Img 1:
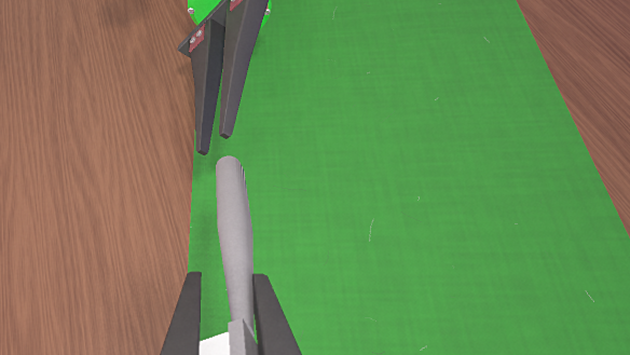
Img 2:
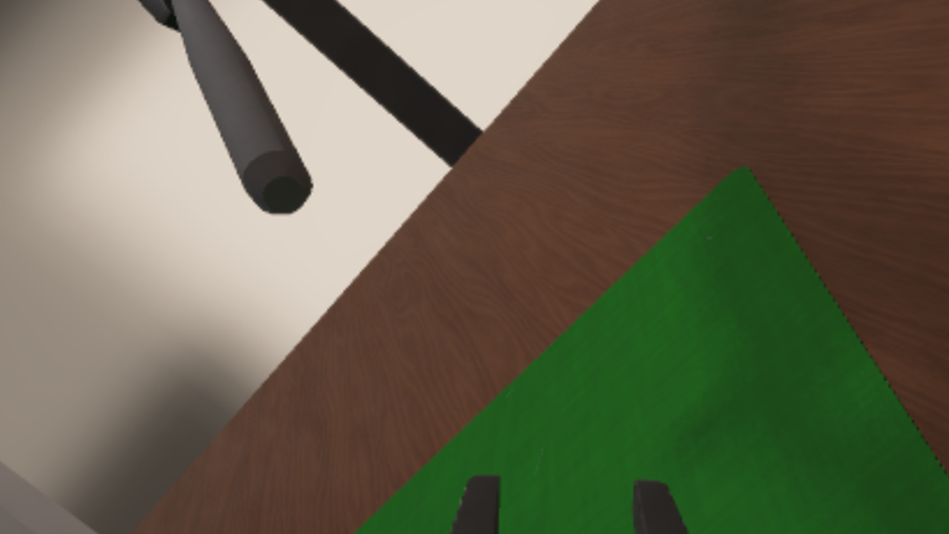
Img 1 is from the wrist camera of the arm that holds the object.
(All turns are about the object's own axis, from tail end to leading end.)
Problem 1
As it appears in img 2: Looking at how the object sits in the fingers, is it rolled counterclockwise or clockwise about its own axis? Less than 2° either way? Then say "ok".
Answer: Clockwise

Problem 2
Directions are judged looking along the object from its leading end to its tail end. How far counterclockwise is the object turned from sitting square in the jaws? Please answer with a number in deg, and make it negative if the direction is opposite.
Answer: -26.4

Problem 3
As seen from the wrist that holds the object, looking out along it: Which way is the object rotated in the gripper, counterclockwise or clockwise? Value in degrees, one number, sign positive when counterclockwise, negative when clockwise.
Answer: +26.4

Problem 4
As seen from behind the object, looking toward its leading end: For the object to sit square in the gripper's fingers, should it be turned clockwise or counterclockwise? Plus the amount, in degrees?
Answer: 26.4° clockwise
